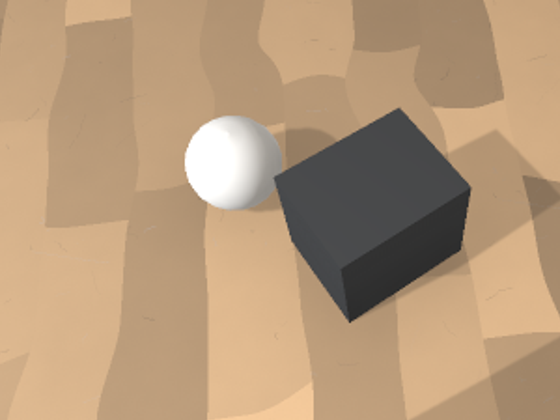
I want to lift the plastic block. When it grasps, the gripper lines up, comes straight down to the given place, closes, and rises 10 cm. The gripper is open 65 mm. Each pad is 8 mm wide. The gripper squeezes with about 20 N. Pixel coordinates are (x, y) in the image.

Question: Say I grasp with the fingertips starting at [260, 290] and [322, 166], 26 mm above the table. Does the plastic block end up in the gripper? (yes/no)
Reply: no
